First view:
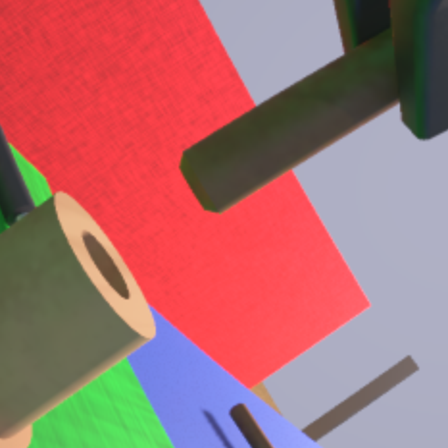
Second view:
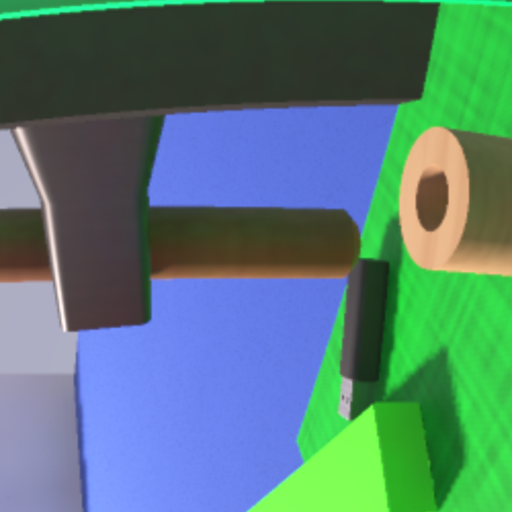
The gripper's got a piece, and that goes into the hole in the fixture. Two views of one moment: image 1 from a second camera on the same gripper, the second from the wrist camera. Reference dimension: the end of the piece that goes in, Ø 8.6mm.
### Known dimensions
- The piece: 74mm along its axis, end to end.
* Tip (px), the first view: [191, 189]
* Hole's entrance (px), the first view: [105, 264]
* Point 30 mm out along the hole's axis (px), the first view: [333, 110]
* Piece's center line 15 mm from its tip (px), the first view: [299, 121]
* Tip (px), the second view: [352, 243]
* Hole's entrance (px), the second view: [431, 198]
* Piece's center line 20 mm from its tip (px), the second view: [192, 242]
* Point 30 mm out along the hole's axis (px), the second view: [208, 179]
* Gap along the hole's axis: 12.0 mm
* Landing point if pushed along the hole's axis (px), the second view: [436, 250]
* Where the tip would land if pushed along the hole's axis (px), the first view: [108, 246]
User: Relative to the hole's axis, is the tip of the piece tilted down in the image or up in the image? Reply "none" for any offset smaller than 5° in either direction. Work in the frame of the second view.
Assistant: none
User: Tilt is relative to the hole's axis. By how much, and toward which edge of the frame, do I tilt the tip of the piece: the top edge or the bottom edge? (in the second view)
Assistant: 2.5° toward the bottom edge
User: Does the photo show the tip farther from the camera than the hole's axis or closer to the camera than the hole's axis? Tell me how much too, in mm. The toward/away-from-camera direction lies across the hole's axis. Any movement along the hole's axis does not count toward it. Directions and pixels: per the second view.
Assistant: 2.2 mm closer
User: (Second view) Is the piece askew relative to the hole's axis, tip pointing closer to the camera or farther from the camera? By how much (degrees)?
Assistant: 1.6° closer
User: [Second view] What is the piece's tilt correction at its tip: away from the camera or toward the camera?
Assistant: The tip needs 1.6° away from the camera.
